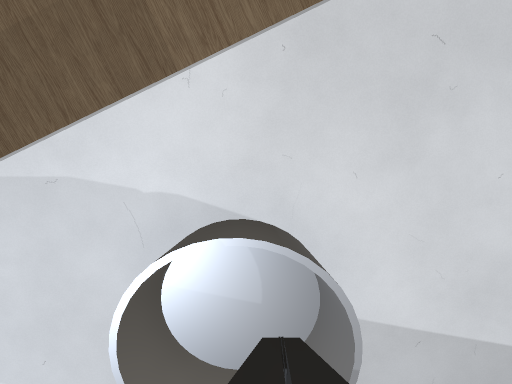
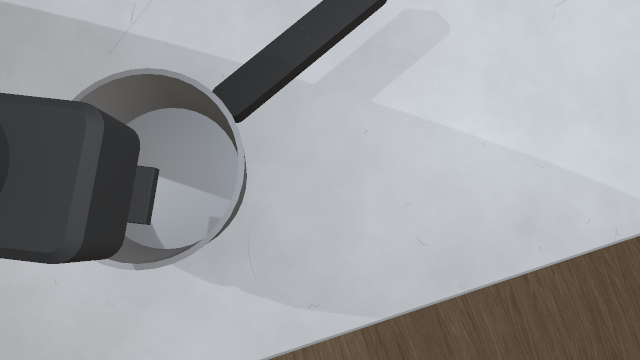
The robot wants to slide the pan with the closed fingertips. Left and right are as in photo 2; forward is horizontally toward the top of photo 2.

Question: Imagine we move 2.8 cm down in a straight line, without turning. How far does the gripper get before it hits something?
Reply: All the way
